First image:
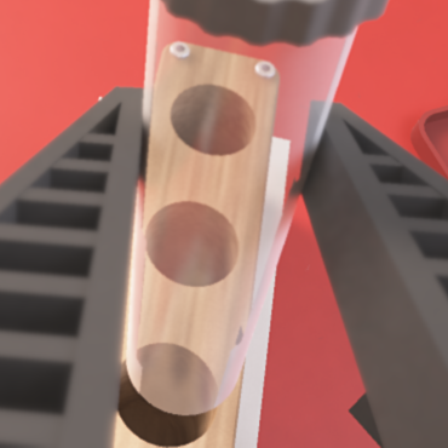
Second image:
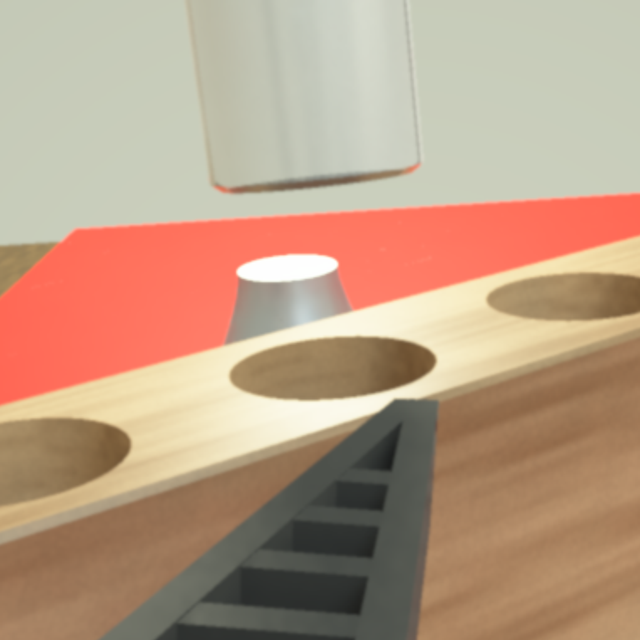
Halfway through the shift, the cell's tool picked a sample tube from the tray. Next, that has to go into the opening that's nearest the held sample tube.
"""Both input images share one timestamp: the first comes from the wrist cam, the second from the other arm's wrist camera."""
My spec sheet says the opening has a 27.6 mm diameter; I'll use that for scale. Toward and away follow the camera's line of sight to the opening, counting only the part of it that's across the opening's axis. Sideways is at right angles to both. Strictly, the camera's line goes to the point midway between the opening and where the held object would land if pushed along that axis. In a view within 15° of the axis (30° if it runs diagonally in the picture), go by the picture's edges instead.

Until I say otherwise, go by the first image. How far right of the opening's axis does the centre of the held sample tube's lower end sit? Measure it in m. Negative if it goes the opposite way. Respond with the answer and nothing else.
0.000

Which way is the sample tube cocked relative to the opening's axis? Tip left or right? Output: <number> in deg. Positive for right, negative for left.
6

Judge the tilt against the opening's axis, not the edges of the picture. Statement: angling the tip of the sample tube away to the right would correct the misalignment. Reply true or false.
false
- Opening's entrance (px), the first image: (166, 393)
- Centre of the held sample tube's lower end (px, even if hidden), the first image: (182, 361)
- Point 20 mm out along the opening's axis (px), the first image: (179, 367)
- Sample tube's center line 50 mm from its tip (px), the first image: (203, 256)
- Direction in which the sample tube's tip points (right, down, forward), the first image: [0.00, 0.59, 0.81]
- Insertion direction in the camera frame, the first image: [-0.10, 0.54, 0.84]
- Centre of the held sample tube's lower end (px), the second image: (317, 181)
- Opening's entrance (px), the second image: (332, 366)
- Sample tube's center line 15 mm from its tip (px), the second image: (303, 54)
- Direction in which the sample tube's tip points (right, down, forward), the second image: [0.10, 0.95, 0.30]
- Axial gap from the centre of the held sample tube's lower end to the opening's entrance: 0.024 m
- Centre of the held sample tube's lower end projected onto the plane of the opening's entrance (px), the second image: (333, 365)
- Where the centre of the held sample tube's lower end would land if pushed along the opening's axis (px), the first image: (166, 393)

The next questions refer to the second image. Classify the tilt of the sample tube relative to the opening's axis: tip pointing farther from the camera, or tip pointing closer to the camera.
Closer

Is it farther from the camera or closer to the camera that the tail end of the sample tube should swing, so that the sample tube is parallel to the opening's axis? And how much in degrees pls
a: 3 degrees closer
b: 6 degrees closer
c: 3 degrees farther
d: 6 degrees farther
b
